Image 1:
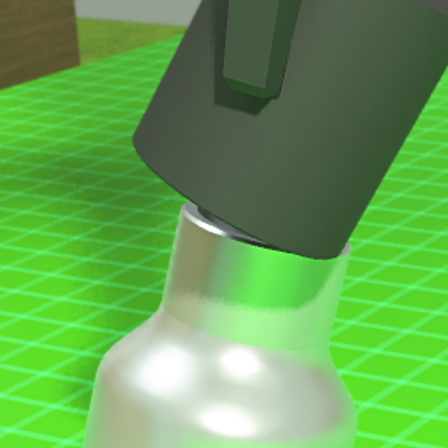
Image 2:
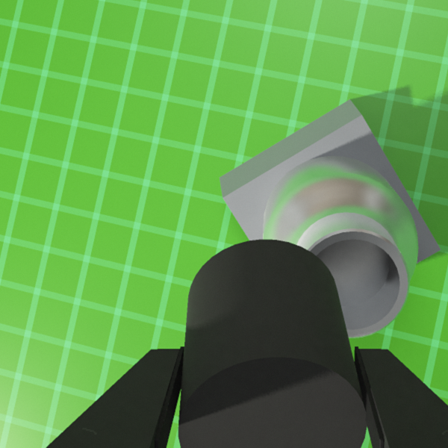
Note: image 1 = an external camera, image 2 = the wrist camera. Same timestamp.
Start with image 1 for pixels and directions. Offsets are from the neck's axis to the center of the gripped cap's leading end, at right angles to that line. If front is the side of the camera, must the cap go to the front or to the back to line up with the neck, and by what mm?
To the back, 16 mm.
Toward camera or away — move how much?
16 mm away from the camera.
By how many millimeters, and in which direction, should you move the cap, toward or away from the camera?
16 mm away from the camera
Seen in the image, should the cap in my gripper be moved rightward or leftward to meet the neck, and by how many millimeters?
Rightward, 4 mm
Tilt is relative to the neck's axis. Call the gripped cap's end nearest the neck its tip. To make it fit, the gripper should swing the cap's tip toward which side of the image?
Right
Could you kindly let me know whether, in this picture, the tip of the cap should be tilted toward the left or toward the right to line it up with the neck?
The tip should be tilted toward the right.
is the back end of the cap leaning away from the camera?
no
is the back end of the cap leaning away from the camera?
no
